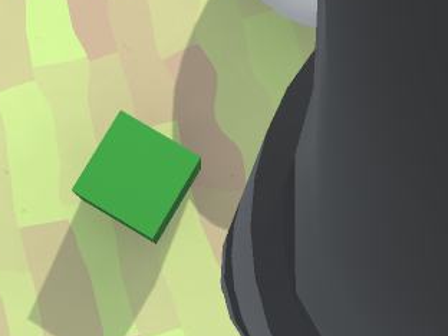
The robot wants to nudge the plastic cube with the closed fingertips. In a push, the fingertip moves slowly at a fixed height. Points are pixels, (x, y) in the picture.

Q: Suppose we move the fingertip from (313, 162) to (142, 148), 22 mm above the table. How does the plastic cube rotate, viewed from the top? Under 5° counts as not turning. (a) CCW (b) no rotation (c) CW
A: a
